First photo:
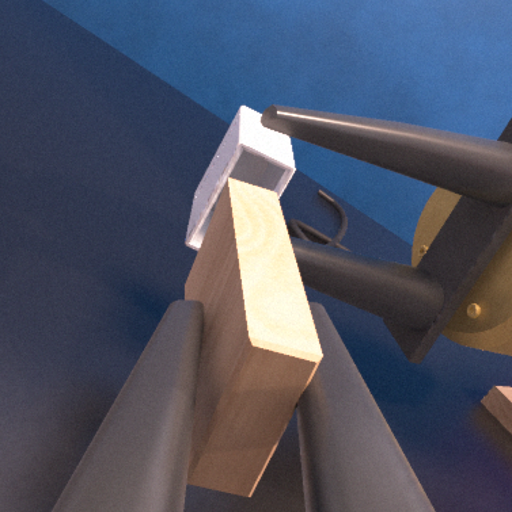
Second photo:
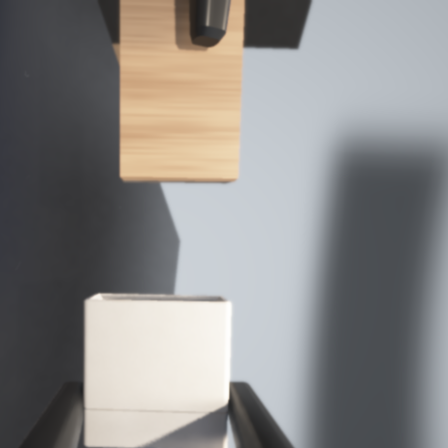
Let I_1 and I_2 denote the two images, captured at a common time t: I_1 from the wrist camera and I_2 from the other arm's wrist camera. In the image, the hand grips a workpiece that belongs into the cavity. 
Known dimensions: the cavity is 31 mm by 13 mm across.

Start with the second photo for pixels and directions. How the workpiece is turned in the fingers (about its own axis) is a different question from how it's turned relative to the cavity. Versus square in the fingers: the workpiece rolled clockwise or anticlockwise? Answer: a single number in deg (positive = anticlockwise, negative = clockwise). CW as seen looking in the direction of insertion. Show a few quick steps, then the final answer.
Across its tip, its midline runs from (123, 181) to (229, 182)
Square in the fingers, that would run from (127, 180) to (222, 183)
So it's rolled about 20° clockwise
=> -20

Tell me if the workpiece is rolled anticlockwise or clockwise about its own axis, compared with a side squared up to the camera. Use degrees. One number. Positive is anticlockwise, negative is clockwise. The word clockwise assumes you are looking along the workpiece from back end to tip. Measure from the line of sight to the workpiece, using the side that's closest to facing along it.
6

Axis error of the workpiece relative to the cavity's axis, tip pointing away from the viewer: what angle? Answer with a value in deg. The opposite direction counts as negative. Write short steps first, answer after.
If it were straight, the workpiece would be seen about 99° from end-on
It's seen about 93° from end-on
Its back end leans 99 - 93 = 6° toward the viewer, so its tip points away from the viewer
=> 6

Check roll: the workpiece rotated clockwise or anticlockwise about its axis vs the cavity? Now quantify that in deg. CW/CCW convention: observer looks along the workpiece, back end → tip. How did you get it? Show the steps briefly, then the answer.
Across its tip, its midline runs from (123, 181) to (229, 182)
Matched to the cavity, that would run from (124, 181) to (231, 182)
So it's rolled about 6° anticlockwise
=> Anticlockwise, 6°

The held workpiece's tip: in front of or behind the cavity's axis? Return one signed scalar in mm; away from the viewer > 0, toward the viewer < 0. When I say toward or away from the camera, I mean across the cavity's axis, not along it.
4.1

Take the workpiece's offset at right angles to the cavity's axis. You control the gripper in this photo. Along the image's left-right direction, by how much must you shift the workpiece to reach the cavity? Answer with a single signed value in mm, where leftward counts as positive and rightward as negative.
+4.5 mm

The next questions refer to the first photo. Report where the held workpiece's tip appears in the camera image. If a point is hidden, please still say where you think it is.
(229, 238)

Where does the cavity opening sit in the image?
(238, 207)

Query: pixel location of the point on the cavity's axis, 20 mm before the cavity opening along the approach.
(237, 240)

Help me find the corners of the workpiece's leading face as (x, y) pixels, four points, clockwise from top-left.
(229, 179), (271, 193), (228, 292), (188, 281)

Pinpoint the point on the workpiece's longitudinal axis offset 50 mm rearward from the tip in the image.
(246, 394)

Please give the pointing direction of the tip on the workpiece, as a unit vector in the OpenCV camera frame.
[-0.06, -0.38, 0.92]

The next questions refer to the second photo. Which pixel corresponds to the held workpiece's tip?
(177, 181)

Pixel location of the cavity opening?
(158, 297)

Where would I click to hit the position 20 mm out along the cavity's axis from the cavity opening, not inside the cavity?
(159, 219)

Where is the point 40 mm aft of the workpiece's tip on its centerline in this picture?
(179, 18)

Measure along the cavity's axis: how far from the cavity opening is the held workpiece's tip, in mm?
30.2 mm

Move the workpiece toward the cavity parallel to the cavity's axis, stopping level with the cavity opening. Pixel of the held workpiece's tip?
(175, 296)

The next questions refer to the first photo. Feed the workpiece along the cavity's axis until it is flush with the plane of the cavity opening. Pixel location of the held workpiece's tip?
(232, 188)

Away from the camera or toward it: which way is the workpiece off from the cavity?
toward

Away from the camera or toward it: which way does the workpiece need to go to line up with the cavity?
away
